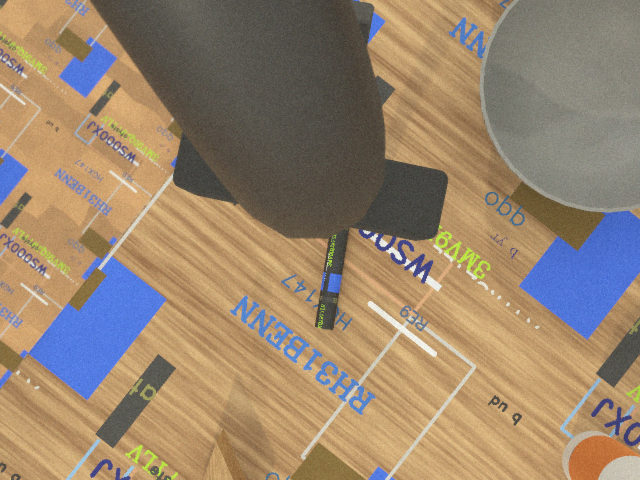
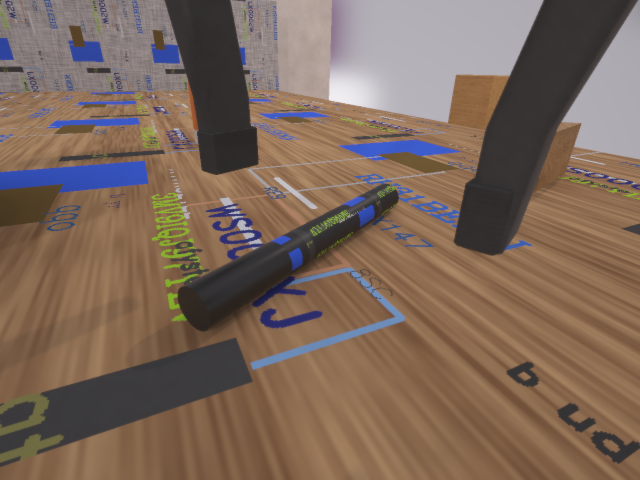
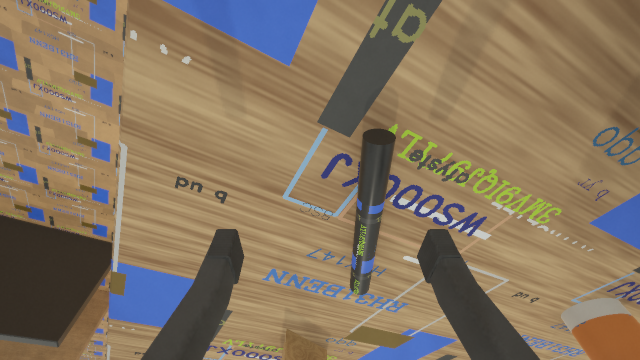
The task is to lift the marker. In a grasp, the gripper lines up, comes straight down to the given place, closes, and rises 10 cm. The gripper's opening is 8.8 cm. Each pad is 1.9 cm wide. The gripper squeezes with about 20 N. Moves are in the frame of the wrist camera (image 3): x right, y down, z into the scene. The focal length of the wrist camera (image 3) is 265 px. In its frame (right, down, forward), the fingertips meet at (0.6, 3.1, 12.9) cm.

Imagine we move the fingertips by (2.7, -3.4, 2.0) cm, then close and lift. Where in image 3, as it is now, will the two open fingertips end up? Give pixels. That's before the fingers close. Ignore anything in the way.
(301, 174) and (455, 175)

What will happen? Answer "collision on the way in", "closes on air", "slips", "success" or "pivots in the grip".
success
